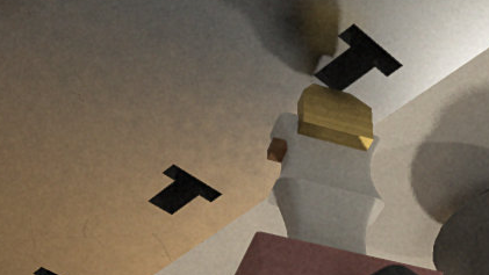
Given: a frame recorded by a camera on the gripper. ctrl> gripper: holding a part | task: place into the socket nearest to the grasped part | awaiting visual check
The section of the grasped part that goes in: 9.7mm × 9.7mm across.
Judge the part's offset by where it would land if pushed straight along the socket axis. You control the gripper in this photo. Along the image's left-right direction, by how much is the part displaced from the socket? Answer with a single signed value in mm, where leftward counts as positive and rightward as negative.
+3.8 mm

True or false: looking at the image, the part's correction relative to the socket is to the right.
True

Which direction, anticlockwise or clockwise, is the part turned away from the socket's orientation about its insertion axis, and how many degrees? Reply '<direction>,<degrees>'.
anticlockwise,25

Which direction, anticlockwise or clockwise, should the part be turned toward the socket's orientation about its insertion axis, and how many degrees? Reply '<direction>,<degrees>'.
clockwise,25

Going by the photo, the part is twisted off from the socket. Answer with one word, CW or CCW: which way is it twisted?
CCW

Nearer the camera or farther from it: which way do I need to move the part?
Nearer the camera.

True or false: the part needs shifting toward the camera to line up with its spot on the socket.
True
